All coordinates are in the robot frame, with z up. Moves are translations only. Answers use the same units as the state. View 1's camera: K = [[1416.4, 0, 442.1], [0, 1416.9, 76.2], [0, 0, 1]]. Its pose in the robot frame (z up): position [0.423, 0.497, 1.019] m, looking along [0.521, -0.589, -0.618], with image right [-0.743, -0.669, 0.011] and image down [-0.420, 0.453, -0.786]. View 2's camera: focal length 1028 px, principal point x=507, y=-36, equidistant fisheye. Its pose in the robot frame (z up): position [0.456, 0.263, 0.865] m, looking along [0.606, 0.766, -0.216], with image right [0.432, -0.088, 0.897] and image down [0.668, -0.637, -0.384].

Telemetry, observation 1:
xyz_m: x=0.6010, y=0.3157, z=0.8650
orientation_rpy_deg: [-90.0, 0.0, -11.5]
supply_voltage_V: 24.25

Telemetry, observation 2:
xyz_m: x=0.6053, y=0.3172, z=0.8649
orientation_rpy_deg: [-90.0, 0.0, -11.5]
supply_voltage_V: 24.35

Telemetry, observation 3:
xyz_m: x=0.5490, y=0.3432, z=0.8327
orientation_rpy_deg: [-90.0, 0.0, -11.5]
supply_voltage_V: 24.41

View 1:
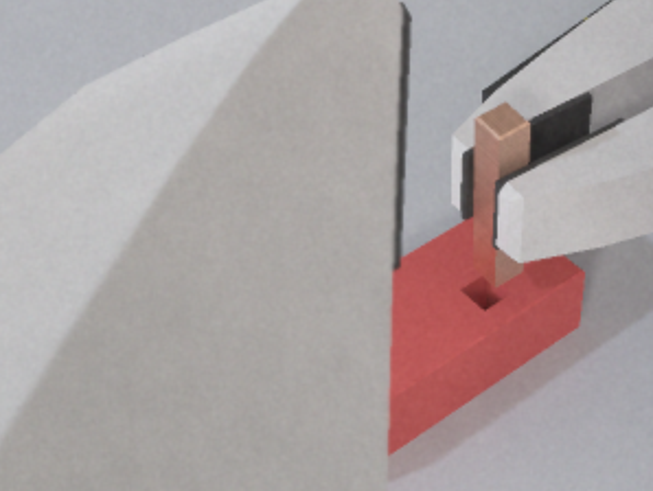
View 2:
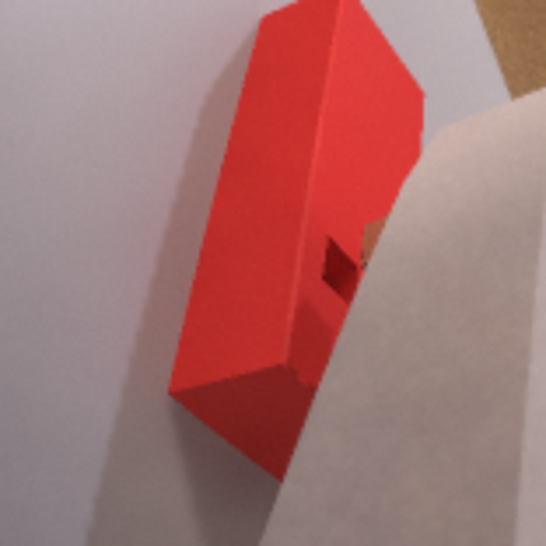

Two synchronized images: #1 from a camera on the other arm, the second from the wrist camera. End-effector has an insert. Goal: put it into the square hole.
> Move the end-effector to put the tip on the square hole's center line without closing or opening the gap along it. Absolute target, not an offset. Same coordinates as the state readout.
x=0.5505, y=0.3448, z=0.8327

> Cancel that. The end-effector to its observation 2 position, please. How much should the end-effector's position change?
x=0.0563, y=-0.0260, z=0.0322

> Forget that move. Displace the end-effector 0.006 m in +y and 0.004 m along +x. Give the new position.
x=0.5530, y=0.3492, z=0.8327
